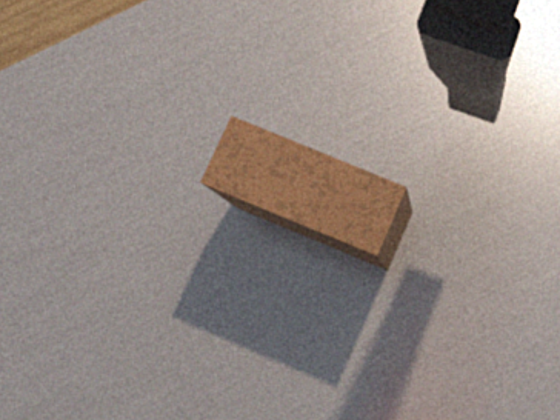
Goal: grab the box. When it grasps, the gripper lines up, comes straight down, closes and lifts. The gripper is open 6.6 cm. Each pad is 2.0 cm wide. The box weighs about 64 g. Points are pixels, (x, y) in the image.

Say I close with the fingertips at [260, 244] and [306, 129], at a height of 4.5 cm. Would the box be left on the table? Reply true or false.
false
